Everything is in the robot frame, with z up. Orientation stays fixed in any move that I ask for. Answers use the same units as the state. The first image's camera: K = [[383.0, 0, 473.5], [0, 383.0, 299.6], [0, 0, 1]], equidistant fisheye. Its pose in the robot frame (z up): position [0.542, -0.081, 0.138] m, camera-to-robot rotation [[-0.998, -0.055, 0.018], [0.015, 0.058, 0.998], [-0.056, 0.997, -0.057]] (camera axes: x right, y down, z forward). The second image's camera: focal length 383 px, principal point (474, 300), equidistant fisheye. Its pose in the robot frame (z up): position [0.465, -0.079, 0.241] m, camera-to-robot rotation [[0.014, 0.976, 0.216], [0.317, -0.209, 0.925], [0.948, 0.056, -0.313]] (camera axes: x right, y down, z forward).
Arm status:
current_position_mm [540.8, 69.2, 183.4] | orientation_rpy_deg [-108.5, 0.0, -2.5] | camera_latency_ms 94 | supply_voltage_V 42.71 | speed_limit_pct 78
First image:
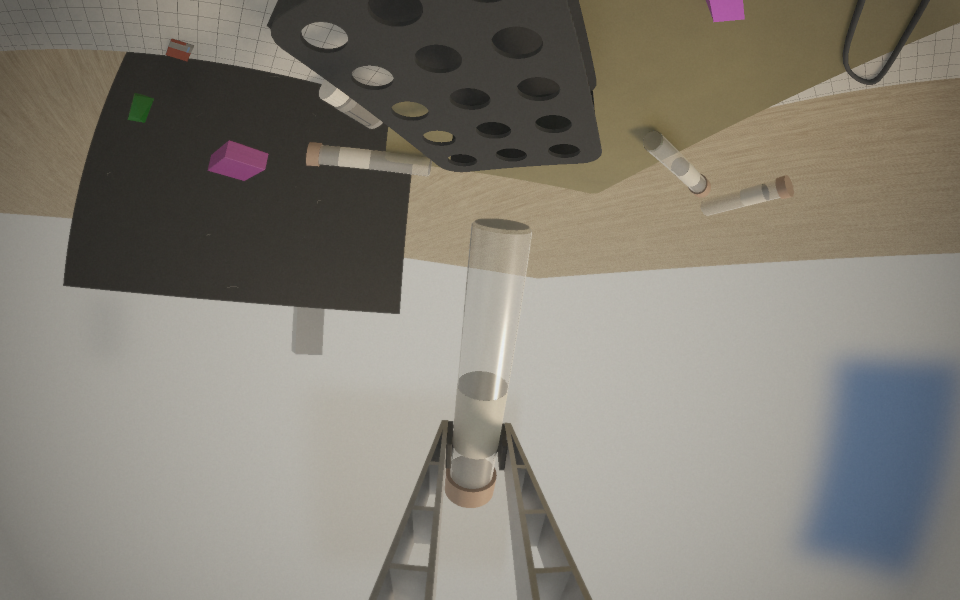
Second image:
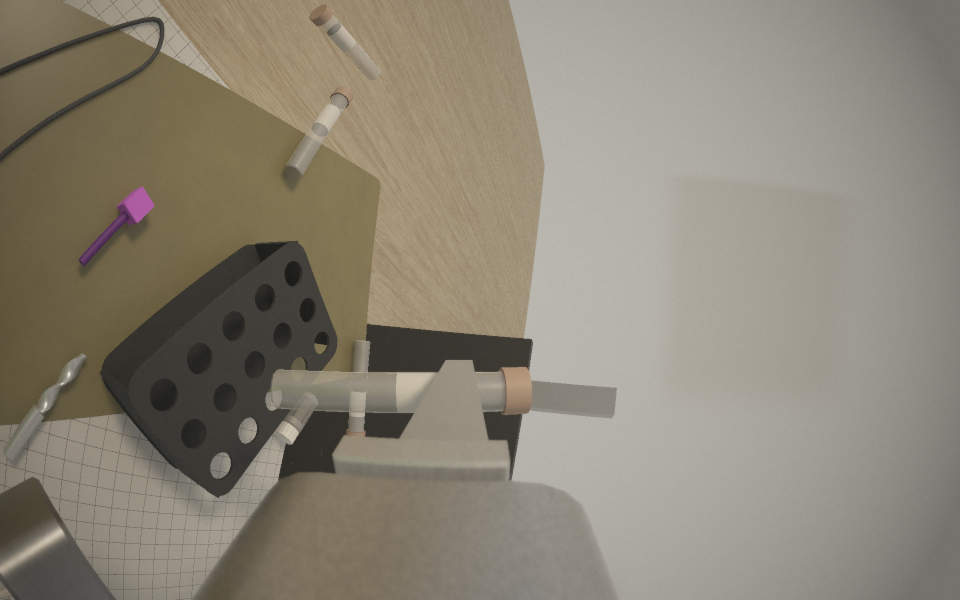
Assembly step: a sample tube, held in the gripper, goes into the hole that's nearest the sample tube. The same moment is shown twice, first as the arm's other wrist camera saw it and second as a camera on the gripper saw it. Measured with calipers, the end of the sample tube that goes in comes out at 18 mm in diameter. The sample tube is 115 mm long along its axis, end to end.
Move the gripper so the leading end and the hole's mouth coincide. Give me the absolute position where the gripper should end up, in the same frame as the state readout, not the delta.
[537.6, 69.7, 113.7]
